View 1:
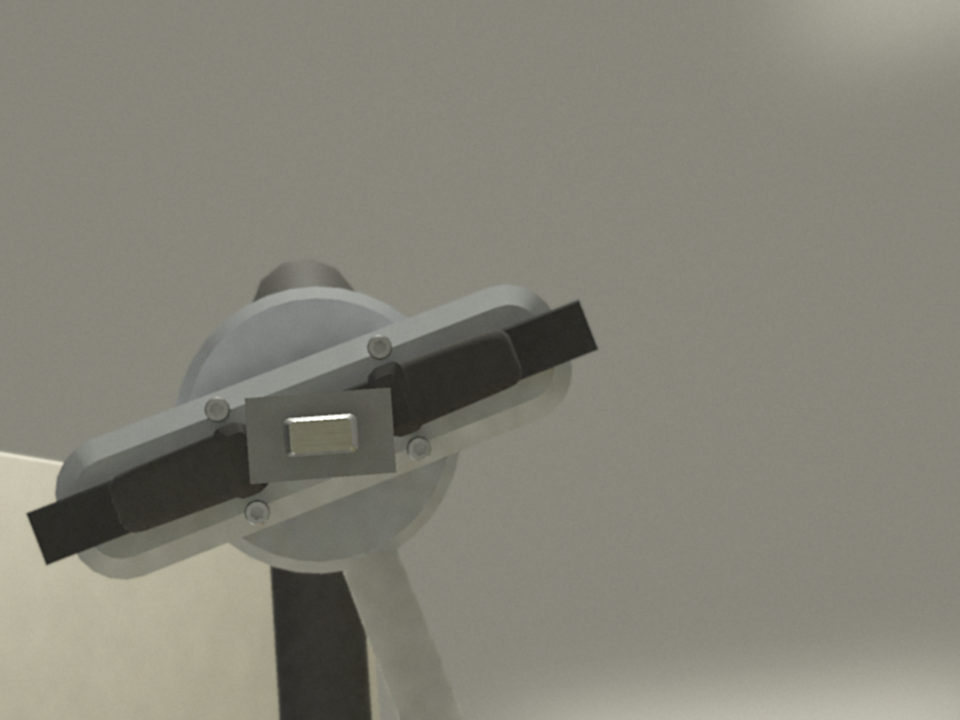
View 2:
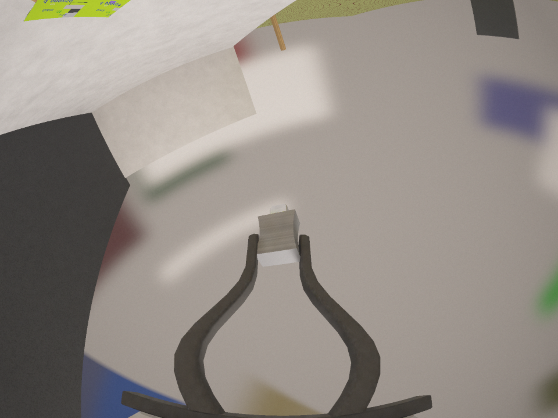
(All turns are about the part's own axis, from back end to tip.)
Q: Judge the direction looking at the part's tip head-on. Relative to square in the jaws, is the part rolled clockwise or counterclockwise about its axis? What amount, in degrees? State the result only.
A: 17° clockwise

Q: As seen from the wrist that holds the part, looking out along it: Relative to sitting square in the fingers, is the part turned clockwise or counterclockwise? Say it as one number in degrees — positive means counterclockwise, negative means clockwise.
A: 17
